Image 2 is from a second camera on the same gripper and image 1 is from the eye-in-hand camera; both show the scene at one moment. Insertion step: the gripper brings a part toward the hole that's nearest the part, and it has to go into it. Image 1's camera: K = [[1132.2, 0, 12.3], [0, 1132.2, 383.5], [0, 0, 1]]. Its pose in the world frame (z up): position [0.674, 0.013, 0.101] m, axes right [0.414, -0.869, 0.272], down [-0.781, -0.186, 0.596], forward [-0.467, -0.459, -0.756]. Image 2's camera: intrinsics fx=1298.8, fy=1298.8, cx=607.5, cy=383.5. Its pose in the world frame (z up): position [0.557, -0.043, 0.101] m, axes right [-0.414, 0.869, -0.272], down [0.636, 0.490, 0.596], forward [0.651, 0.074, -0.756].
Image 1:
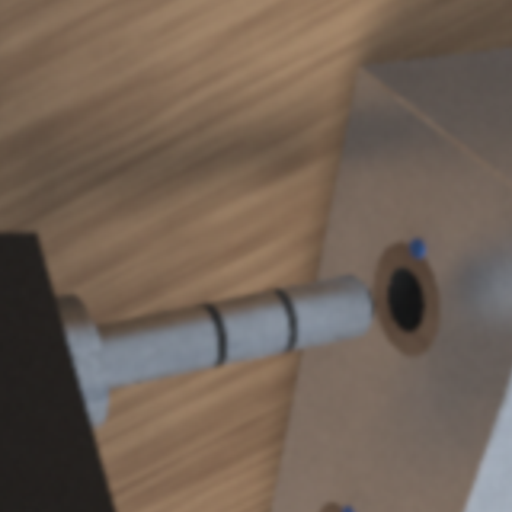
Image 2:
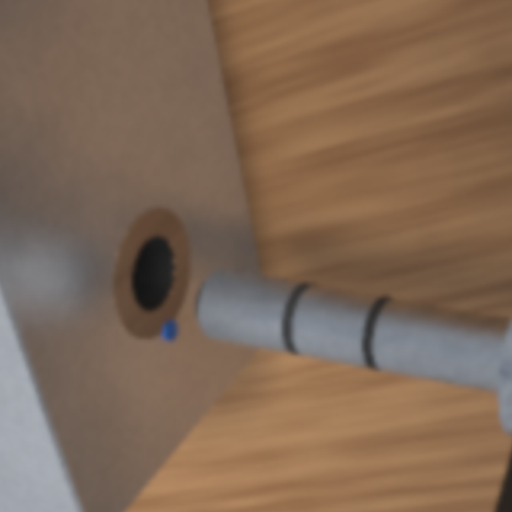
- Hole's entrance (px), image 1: (405,299)
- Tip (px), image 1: (362,303)
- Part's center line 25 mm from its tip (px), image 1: (131,351)
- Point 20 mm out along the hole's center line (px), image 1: (227,330)
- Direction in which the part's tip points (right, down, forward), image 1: [0.95, -0.20, 0.23]
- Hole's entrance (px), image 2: (153,273)
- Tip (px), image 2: (209,302)
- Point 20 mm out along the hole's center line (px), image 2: (359,308)
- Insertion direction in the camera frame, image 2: [-0.96, -0.17, 0.21]
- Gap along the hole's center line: 5.9 mm
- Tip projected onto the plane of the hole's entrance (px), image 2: (150,291)
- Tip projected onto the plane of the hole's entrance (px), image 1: (413,294)
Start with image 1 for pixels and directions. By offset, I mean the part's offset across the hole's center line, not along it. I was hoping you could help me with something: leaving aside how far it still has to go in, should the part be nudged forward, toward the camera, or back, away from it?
back
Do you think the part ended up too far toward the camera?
Yes
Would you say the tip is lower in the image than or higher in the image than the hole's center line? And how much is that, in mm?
Higher, 0.4 mm
